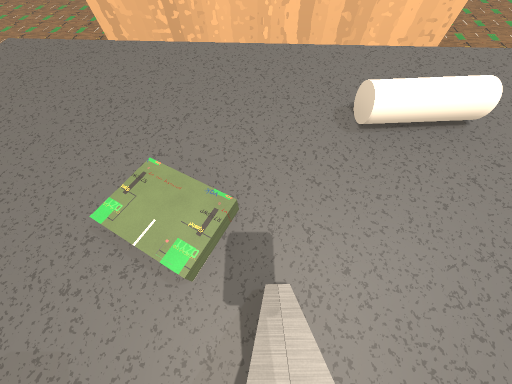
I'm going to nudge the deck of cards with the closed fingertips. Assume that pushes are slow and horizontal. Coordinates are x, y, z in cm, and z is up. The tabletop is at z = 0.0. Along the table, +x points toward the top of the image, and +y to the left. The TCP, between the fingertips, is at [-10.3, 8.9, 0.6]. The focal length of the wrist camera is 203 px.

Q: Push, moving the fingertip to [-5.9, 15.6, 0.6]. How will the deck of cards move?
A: It slides along with almost no turn.

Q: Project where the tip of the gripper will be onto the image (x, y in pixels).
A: [183, 225]

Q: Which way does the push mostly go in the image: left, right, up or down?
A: left

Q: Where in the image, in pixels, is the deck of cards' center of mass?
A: [168, 212]
